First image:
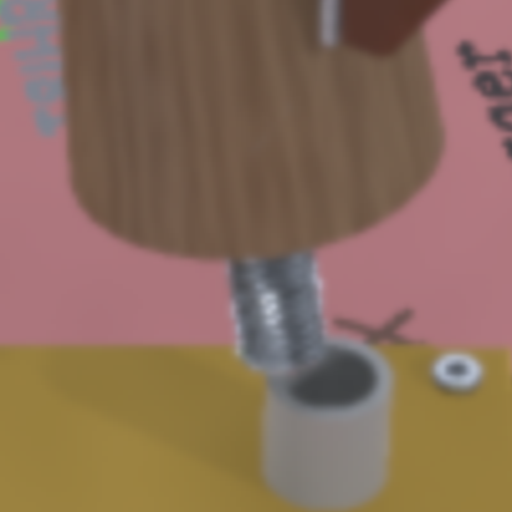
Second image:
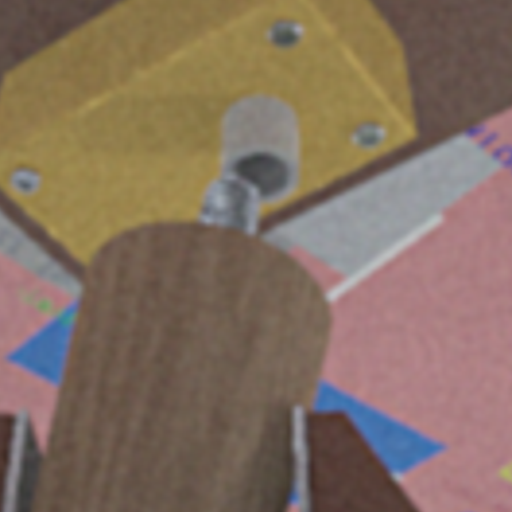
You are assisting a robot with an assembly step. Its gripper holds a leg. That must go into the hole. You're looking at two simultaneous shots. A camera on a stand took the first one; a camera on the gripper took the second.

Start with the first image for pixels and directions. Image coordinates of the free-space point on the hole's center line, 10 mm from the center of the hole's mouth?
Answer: (332, 290)
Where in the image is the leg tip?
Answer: (283, 349)
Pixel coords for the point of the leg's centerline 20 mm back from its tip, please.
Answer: (257, 164)
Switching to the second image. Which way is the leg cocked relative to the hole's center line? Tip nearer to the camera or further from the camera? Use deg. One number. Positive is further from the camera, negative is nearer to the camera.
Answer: -1
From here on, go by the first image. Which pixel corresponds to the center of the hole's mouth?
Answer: (328, 376)
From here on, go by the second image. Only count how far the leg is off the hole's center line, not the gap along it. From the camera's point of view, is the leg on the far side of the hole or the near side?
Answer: The far side
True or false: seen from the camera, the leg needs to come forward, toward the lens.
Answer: True
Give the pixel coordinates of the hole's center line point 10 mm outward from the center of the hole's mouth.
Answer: (260, 225)
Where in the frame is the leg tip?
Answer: (233, 196)
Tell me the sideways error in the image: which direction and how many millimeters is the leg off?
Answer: Left, 3.8 mm
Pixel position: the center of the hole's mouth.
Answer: (260, 175)
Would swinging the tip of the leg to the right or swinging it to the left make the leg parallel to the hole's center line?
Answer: left
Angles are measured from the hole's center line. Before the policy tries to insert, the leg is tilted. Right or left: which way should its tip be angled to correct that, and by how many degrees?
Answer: Left, 9 degrees
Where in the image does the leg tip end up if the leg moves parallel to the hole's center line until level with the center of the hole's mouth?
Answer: (233, 184)
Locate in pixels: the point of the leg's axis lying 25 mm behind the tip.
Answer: (201, 331)
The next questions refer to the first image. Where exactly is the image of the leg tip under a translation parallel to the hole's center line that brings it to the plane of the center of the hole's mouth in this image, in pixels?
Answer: (282, 370)
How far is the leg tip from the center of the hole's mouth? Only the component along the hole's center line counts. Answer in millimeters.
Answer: 2.5 mm
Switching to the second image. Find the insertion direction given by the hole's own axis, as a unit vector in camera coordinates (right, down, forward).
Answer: [-0.08, -0.55, 0.83]
